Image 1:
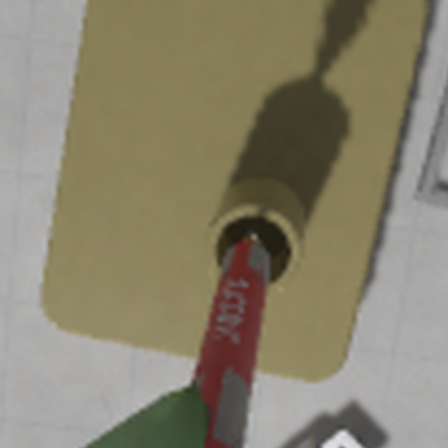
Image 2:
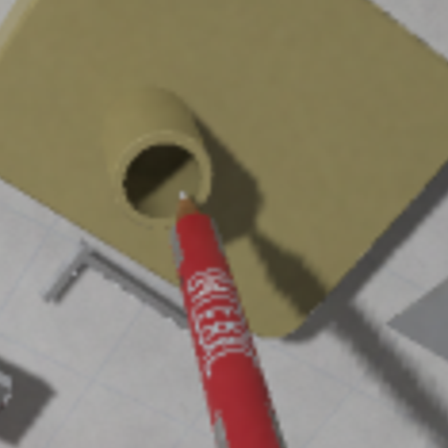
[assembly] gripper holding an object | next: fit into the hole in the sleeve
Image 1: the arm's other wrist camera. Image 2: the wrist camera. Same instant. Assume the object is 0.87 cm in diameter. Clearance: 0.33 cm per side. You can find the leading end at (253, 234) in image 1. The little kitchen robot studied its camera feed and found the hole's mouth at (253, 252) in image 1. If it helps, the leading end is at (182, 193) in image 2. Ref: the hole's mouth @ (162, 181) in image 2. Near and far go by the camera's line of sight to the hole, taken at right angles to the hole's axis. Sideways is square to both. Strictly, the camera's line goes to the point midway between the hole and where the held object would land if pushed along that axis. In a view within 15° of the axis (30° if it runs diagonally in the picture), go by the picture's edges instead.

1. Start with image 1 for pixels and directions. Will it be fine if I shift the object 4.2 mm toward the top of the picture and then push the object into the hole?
No. That move goes the wrong way. Tilt the object's tail end 2° toward the top of the picture, pivoting on its leading end. Shift the object 4.2 mm toward the bottom of the picture. Then push it straight in.
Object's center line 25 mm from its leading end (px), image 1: (245, 271)
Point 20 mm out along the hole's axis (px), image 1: (246, 279)
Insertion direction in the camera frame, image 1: [0.00, -0.29, 0.96]
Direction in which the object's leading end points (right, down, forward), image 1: [0.00, -0.33, 0.95]
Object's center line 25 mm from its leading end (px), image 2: (197, 247)
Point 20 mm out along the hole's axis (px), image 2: (176, 223)
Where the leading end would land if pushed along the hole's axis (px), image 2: (181, 189)
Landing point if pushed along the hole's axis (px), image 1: (253, 232)
